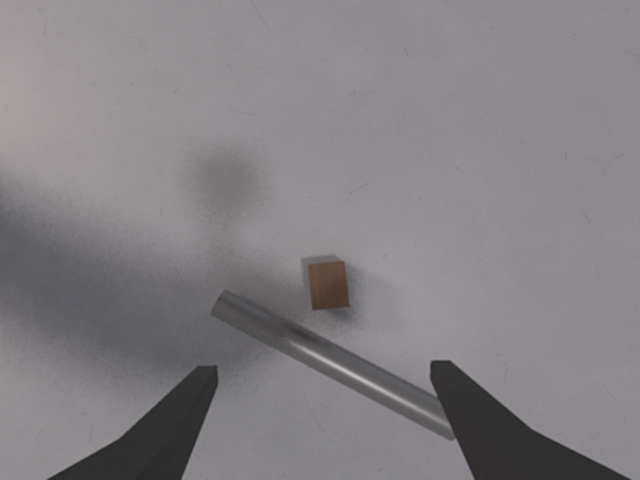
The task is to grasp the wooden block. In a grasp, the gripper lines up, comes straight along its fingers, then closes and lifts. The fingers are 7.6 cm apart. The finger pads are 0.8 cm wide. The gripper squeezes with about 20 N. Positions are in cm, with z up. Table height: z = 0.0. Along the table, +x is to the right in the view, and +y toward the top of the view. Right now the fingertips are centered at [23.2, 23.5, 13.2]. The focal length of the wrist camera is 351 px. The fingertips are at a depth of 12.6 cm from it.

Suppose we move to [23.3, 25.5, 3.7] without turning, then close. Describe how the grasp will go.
The fingers miss it, and close on air.

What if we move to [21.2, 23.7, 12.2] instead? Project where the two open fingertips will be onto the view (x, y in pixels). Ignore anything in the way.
[174, 361] and [370, 357]

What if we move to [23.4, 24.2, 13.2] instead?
[225, 353] and [436, 349]
